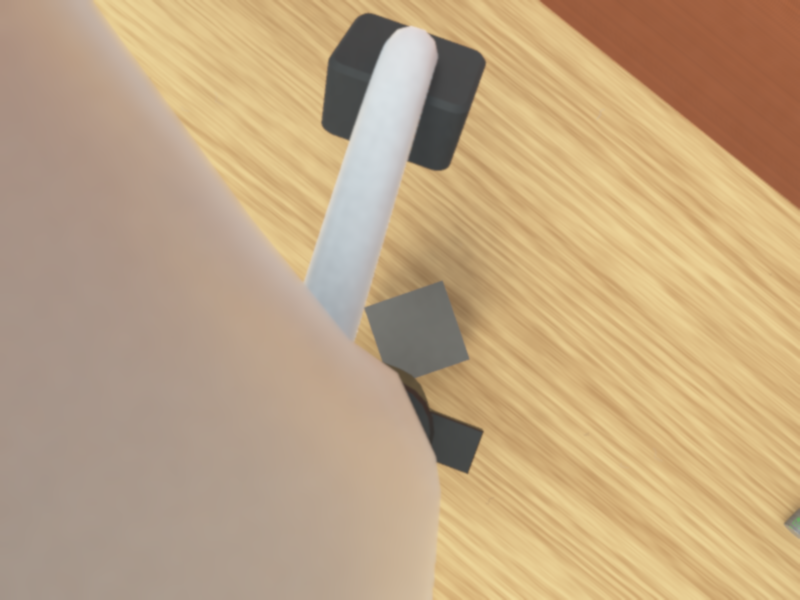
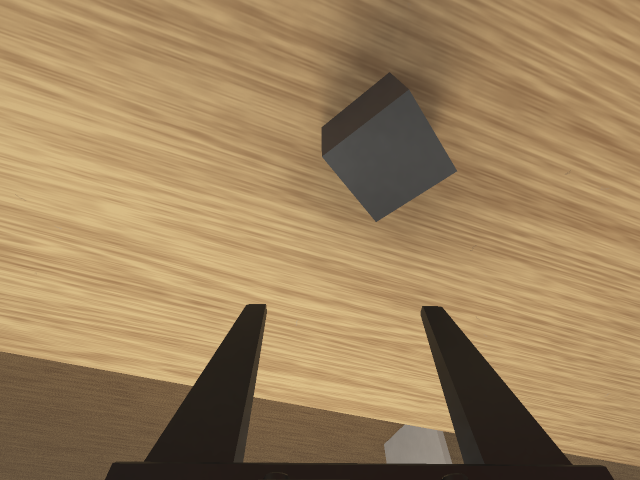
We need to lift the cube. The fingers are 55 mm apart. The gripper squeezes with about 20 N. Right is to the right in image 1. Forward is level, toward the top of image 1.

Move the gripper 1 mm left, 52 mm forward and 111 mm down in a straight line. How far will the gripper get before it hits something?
About 70 mm
